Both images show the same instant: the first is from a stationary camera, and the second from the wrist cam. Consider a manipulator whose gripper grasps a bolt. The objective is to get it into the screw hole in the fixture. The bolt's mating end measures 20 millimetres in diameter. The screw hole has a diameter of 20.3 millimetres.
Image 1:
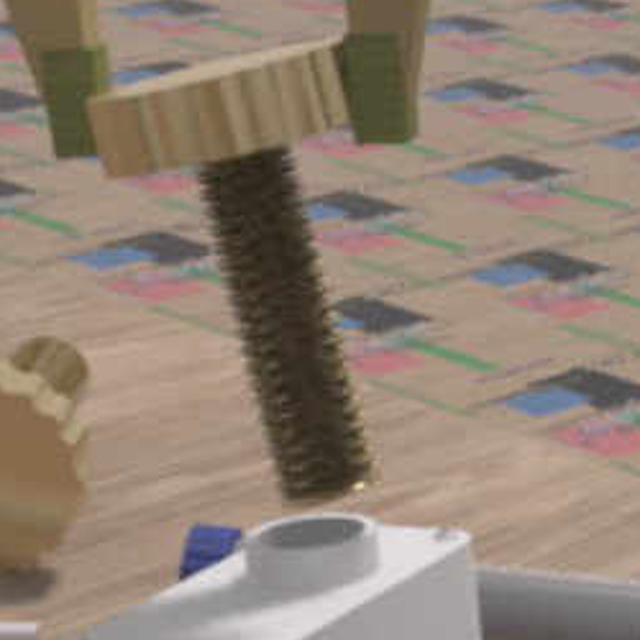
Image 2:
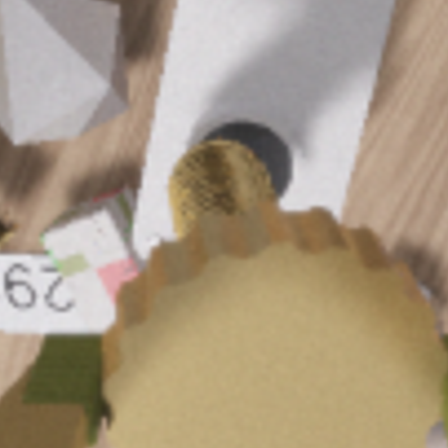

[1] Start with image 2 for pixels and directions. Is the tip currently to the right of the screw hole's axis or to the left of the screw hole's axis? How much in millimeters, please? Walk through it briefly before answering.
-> Tip at (216, 185), screw hole at (242, 168)
Gap along the axis ≈ 7.3 mm
Pushed straight in, it lands at (218, 171)
Its miss has a component of 23.7 px left
Scale that way ≈ 5.03 px/mm
Offset = 23.7 / 5.03 = 4.7 mm
Answer: left, 4.7 mm
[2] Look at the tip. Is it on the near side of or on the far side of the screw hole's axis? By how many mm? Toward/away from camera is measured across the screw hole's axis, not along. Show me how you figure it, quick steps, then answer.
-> Image 2: tip at (216, 185), screw hole at (242, 168)
Image 1: tip at (331, 492), screw hole at (309, 532)
Let g be the gap along the axis, d the offset away from image 2's camera, and s the offset to the right in image 2
s ≈ -4.7 mm
In image 2 it looks 3.5 mm out along the axis: 0.37 g + 0.93 d + 0.02 s = 3.5
In image 1 it looks 6.7 mm out along the axis: 0.96 g + 0.23 d + 0.13 s = 6.7
Solving: g = 7.4 mm, d = 0.9 mm
Answer: far side, 0.9 mm
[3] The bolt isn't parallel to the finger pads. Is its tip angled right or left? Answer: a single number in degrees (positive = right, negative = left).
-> -9
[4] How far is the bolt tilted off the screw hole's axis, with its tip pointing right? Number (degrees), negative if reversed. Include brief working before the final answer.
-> Tip at (216, 185)
50 mm back along its center line: (251, 303)
If it were straight, that would be at (202, 304)
The difference has a component of 49.1 px right
At about 6.4 px/mm, that's 49.1 / 6.4 = 7.7 mm
Its rear end leans asin(7.7 / 50) = 9° that way, so its tip points left
Answer: -9
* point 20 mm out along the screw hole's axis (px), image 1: (297, 426)
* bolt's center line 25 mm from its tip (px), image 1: (296, 360)
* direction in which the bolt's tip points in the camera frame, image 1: [0.23, 0.96, 0.18]
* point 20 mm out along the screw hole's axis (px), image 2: (239, 208)
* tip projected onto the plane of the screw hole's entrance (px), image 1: (335, 531)
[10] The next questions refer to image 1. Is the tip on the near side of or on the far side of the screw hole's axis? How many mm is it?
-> near side, 1.3 mm
